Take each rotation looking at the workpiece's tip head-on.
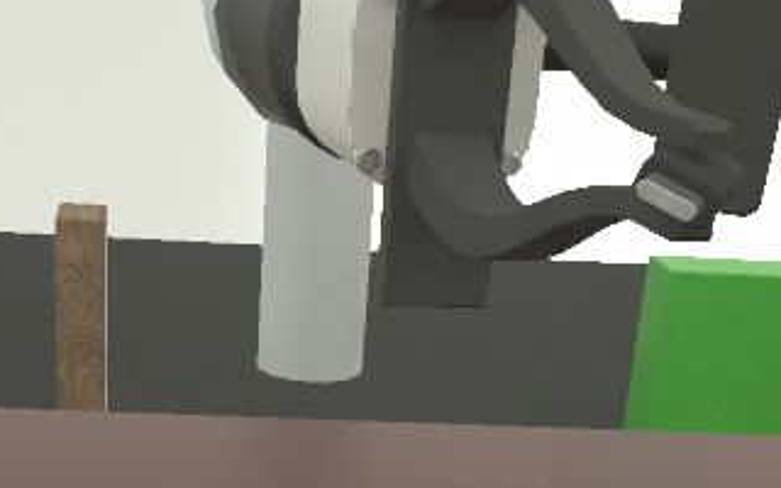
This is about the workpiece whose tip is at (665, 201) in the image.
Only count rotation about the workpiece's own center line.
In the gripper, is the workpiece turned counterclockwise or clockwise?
Clockwise
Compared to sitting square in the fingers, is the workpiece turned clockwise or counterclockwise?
Clockwise
